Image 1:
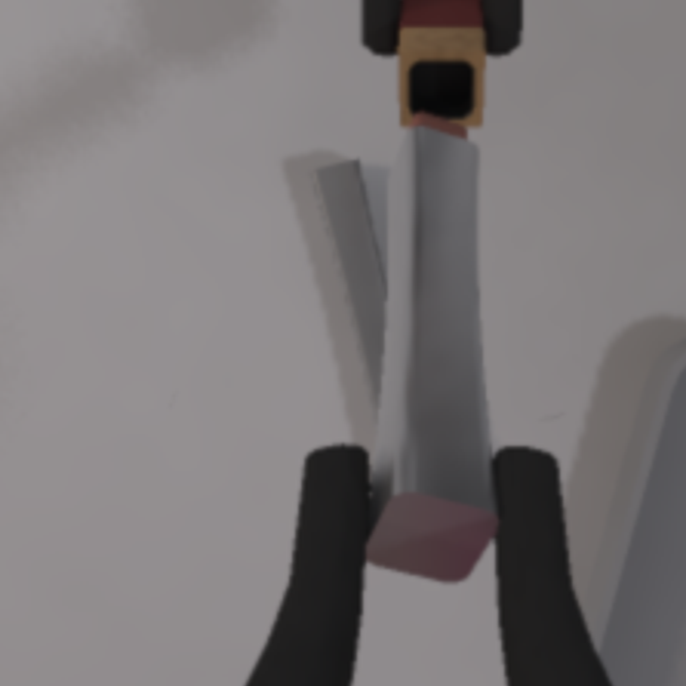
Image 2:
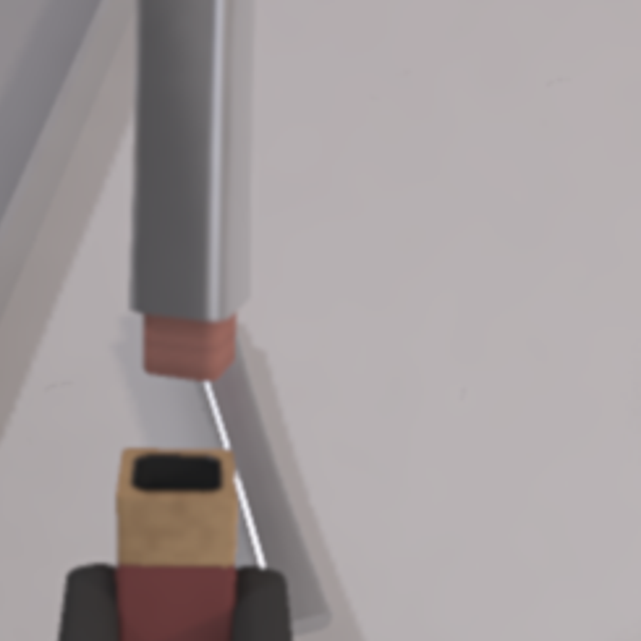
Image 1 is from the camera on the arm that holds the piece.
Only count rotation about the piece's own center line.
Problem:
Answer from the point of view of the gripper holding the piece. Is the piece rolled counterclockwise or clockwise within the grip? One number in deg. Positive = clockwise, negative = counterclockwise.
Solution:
20

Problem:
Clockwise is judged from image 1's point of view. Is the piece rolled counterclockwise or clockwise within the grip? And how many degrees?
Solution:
clockwise, 20 deg
